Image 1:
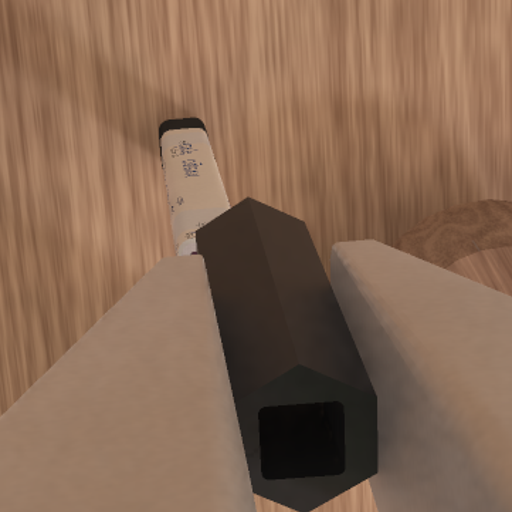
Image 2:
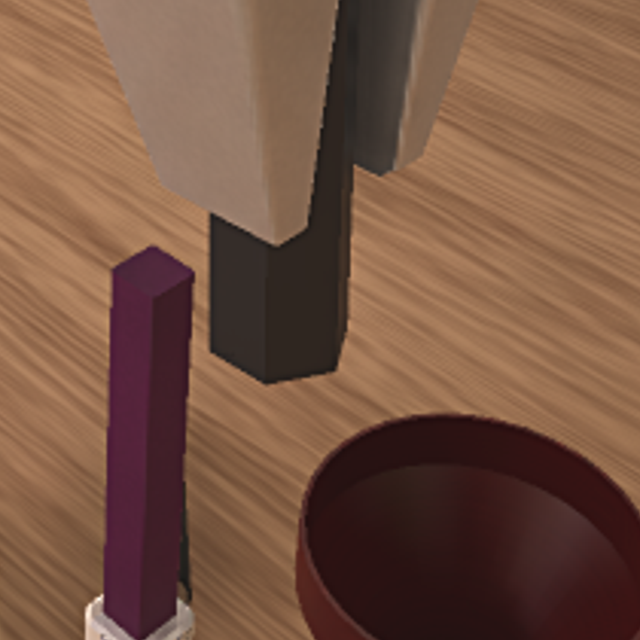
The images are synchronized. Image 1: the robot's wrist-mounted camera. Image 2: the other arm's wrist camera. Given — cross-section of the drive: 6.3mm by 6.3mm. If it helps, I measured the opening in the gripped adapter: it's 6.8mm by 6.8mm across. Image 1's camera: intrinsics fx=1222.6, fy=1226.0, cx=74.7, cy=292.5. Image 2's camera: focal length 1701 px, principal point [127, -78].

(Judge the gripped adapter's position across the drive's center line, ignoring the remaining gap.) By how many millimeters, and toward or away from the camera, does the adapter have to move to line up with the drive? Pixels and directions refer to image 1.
17.8 mm away from the camera.
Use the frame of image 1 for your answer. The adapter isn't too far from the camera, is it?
No, it isn't.
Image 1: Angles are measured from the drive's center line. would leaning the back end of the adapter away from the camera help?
no
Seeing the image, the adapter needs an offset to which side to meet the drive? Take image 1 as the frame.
The left
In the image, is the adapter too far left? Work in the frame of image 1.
No
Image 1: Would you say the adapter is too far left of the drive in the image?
No
